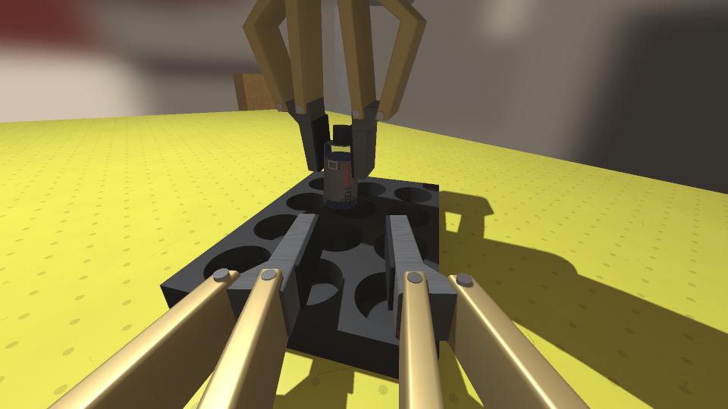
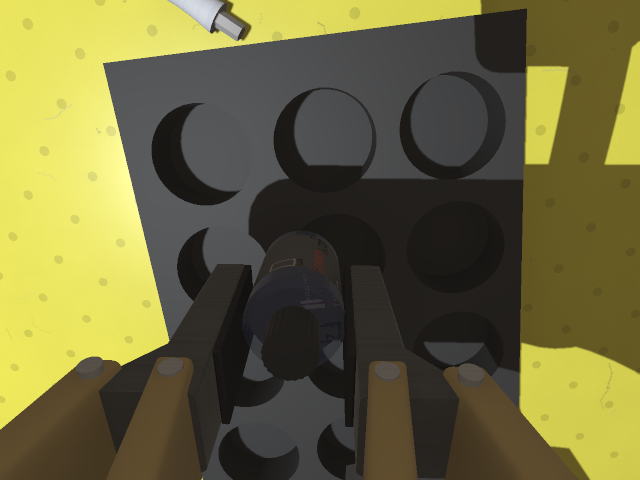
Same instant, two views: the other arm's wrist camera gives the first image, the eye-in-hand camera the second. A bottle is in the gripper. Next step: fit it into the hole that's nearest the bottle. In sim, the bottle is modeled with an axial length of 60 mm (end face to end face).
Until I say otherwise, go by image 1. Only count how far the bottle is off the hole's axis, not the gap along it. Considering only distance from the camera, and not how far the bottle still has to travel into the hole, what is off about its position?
It is too far from the camera
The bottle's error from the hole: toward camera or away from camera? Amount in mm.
Away from camera, 4 mm.
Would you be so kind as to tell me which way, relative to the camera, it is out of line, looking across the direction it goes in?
Away from the camera
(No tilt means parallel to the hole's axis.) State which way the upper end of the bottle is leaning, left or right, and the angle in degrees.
Right, 2 degrees
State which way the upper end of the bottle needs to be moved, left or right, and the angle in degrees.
Left, 2 degrees
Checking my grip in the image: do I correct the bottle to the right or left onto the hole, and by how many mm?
Right, 12 mm
